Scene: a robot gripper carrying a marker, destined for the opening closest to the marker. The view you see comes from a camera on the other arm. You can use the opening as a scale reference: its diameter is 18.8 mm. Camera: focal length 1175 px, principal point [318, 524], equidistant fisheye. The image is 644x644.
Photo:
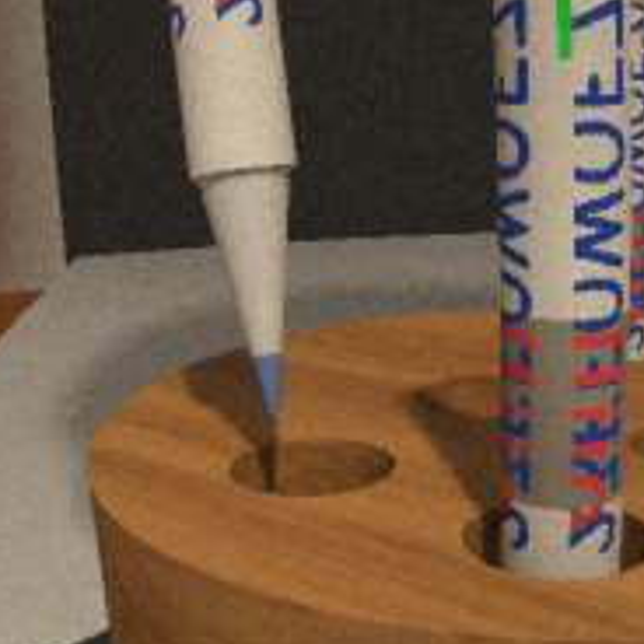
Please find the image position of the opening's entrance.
[312, 465]
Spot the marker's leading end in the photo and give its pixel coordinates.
[274, 413]
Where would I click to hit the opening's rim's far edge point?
[309, 438]
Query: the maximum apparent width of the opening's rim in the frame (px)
167 px
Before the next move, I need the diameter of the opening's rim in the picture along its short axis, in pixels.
58 px
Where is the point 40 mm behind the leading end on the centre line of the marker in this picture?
[228, 53]
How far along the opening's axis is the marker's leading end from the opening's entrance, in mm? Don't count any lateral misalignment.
6.7 mm
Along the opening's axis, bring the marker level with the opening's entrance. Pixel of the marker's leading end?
[277, 471]
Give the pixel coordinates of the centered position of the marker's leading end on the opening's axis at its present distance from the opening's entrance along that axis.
[308, 408]
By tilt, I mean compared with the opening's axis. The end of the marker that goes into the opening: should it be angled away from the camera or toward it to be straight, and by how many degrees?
Away from the camera, 11°
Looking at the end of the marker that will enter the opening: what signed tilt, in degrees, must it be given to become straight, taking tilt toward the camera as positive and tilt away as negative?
-11°
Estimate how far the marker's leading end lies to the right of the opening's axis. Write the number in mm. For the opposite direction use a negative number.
-3.9
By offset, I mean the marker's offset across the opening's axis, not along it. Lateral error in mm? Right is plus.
-3.9 mm
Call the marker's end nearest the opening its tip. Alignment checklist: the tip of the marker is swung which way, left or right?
right
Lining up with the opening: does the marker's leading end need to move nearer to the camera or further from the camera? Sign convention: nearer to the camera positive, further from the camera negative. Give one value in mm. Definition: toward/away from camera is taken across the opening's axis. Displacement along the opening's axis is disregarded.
-1.0
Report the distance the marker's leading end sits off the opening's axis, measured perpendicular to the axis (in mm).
4.0 mm
